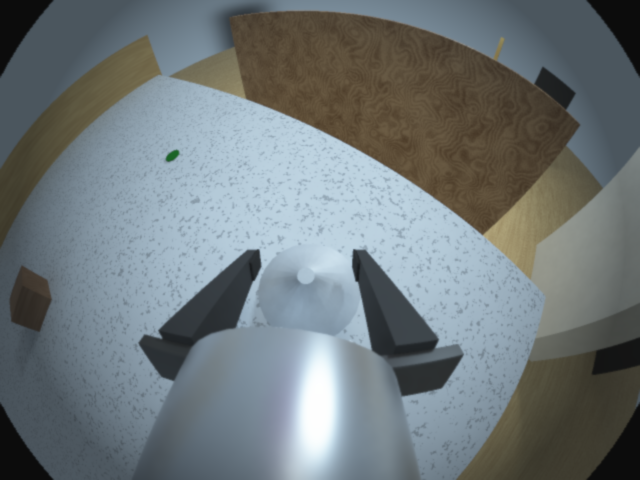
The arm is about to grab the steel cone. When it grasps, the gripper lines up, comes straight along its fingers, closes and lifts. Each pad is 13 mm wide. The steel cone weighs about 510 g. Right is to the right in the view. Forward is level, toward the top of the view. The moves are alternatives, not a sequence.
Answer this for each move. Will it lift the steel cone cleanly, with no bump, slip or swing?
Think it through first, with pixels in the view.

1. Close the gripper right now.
Open fingertips: (260, 257) and (352, 257)
Their height above the table: 27 mm
Way in: clear.
The fingers overlap it by 20 mm from their tips.
They meet a corner or a slope.
That's too steep for friction to hold.
Answer: No.

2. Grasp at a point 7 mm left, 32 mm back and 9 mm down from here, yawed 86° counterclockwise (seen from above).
Open fingertips: (290, 353) and (300, 263)
Their height above the table: 19 mm
Way in: a finger hits the steel cone at (320, 262).
Answer: No.
